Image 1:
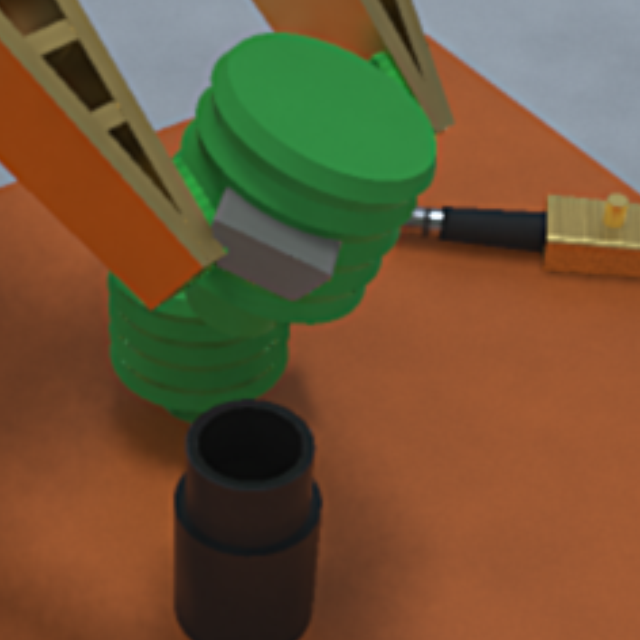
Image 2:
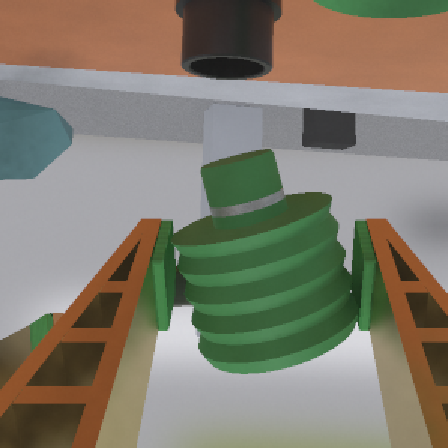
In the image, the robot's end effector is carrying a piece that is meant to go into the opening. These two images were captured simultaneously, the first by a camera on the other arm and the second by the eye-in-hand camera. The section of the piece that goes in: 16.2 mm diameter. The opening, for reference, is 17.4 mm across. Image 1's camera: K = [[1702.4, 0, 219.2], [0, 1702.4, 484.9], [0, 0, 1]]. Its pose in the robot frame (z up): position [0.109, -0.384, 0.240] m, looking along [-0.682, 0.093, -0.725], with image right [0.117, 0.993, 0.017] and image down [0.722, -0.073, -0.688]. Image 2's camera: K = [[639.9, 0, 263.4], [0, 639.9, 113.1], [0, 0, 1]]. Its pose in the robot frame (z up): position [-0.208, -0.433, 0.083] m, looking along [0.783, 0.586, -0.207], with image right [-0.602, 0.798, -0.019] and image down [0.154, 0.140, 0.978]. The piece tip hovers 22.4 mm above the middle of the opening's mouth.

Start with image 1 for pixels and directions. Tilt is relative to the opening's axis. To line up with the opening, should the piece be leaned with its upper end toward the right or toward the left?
Its upper end should be leaned toward the left.

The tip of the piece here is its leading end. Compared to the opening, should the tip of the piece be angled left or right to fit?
Right.

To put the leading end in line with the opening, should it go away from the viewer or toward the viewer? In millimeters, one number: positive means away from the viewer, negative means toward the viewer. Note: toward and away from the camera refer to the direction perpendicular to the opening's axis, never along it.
-8.6

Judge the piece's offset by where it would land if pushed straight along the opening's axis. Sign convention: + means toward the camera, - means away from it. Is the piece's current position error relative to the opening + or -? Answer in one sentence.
The error is -.
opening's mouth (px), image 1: (250, 442)
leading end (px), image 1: (229, 303)
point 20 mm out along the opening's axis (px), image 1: (254, 351)
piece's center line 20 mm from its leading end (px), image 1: (279, 208)
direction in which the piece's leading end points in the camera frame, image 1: [-0.37, 0.65, 0.67]
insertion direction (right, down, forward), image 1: [-0.02, 0.69, 0.73]
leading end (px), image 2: (236, 158)
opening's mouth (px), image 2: (226, 68)
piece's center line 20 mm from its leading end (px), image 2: (259, 248)
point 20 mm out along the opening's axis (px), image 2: (224, 152)
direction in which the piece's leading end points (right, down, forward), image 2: [-0.25, -0.97, -0.04]
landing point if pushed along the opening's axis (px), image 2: (239, 57)
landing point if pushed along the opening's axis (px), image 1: (226, 405)
